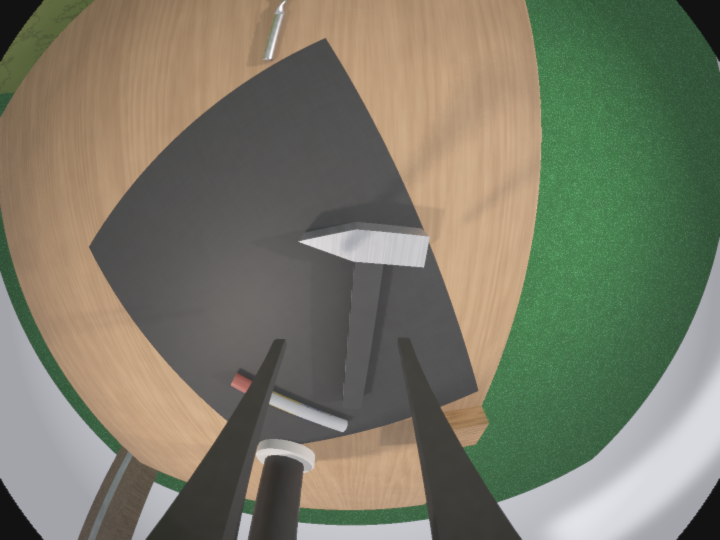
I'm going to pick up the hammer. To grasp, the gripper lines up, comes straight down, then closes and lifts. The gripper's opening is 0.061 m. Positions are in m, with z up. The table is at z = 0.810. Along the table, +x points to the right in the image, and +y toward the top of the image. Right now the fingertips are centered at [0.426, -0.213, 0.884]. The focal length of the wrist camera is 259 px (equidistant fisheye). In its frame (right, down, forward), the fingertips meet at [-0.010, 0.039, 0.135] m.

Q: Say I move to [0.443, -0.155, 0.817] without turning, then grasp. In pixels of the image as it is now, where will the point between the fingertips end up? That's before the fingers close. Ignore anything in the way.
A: [368, 209]

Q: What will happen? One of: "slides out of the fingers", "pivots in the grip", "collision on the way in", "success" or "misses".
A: misses

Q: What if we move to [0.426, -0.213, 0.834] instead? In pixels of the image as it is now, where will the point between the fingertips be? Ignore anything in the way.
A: [344, 297]

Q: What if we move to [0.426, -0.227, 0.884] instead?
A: [342, 361]

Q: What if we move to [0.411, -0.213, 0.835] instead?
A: [322, 297]

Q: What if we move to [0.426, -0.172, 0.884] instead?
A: [337, 271]

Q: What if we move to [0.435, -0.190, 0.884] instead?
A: [355, 306]

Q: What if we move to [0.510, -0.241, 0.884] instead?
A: [474, 369]
